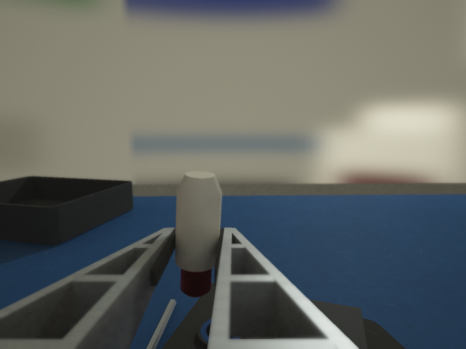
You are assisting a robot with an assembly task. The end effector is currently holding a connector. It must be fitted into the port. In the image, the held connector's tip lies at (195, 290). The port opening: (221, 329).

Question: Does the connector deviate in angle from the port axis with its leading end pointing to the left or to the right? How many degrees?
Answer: left, 3 degrees
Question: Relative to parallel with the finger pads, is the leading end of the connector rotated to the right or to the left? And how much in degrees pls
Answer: left, 4 degrees
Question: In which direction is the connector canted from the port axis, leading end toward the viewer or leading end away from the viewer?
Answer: away
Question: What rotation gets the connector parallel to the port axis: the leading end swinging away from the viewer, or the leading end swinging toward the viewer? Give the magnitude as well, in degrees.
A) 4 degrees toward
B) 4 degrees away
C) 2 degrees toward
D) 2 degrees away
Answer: A
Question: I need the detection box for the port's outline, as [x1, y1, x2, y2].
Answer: [206, 319, 237, 341]
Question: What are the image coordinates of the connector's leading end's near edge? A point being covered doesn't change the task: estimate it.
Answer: (195, 297)
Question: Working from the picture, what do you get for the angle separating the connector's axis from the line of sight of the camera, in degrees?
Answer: 55 degrees
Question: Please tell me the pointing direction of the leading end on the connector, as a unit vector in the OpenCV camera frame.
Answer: [-0.06, 0.97, 0.21]
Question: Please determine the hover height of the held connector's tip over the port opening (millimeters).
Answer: 18 mm
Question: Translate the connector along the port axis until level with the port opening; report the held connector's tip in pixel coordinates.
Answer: (196, 330)
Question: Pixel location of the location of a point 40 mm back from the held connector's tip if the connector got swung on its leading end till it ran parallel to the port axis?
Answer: (193, 196)
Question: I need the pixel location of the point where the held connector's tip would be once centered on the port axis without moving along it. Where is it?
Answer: (221, 290)
